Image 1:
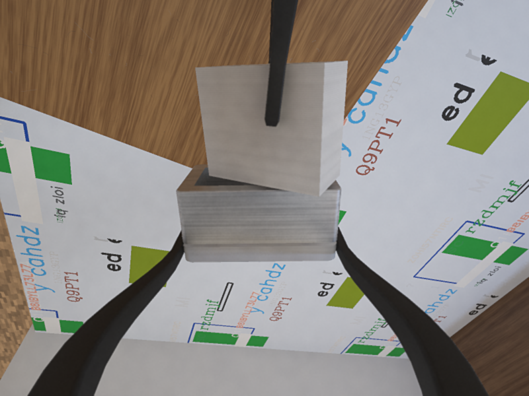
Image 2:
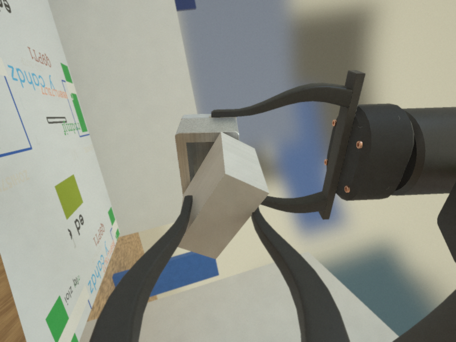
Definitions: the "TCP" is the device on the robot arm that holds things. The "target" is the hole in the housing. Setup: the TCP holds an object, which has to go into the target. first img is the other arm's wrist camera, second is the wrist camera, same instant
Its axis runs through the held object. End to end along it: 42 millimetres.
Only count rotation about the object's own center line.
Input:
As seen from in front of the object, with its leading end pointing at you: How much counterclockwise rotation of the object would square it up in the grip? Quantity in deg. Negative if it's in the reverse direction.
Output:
-30.9
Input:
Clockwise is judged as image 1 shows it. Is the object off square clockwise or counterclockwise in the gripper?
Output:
Clockwise
